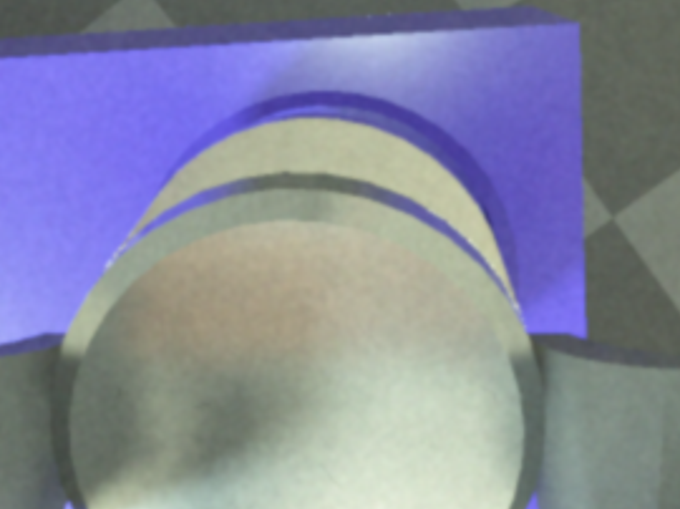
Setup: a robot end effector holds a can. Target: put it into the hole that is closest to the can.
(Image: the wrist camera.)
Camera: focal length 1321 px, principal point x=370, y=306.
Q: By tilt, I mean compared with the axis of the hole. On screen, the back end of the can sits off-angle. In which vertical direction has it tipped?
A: Down
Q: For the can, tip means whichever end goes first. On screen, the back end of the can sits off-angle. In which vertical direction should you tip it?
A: Up
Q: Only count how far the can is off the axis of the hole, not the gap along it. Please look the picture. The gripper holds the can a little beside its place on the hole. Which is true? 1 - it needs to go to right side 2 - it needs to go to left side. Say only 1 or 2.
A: 1
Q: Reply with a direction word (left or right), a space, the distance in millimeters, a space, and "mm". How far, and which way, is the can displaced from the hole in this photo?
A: left 0.7 mm
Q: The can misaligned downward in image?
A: No
